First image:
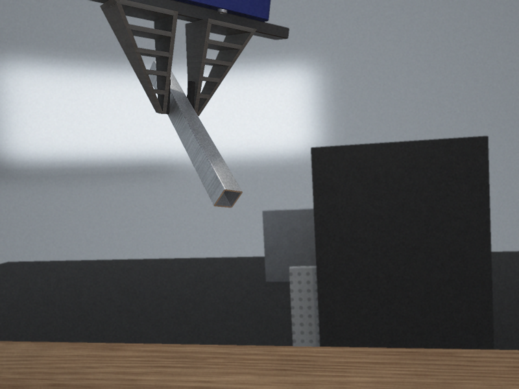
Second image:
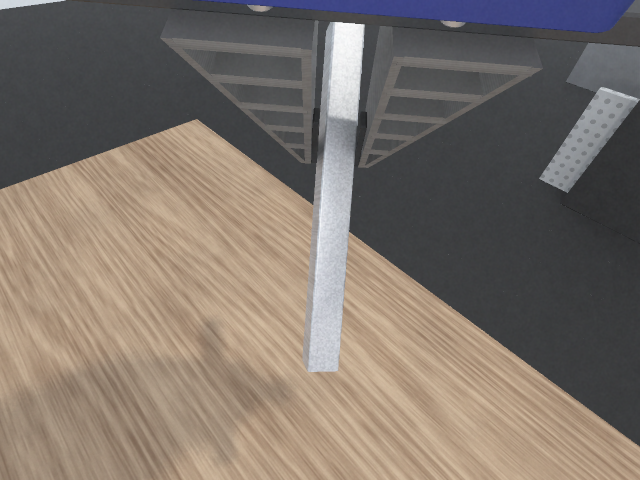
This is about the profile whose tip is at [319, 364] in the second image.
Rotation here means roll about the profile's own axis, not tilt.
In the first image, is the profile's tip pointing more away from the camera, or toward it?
toward
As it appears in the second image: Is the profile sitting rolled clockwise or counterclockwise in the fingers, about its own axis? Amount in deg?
counterclockwise, 13 deg
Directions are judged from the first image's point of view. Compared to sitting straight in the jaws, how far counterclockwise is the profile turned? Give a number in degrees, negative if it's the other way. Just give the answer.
-13
